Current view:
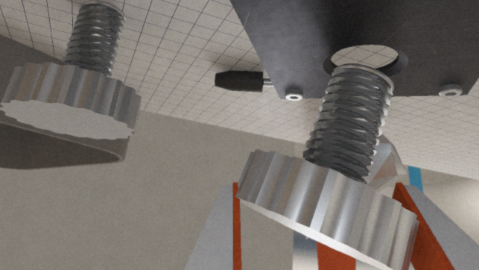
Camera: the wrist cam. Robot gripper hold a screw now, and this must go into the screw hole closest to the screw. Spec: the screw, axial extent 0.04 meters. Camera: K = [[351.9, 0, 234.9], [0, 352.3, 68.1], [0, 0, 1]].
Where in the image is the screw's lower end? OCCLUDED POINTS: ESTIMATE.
(363, 78)
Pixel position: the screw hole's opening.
(364, 64)
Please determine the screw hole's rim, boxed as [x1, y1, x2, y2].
[330, 49, 399, 78]
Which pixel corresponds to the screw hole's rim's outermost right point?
(399, 62)
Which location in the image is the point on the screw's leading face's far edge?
(363, 91)
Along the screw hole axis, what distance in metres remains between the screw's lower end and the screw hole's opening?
0.0034 m
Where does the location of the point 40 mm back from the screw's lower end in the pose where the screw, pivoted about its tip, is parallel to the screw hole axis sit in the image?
(374, 251)
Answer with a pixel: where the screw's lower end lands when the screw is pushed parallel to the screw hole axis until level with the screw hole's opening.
(362, 66)
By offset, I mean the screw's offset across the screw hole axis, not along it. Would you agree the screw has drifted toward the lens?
No
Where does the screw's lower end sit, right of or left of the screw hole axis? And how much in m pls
left, 0.0005 m
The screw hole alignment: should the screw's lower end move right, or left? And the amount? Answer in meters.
right, 0.0005 m
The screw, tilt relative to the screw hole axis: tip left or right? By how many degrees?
right, 18.6°
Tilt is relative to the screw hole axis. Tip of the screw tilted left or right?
Right
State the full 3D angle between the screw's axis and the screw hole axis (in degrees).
19.0°
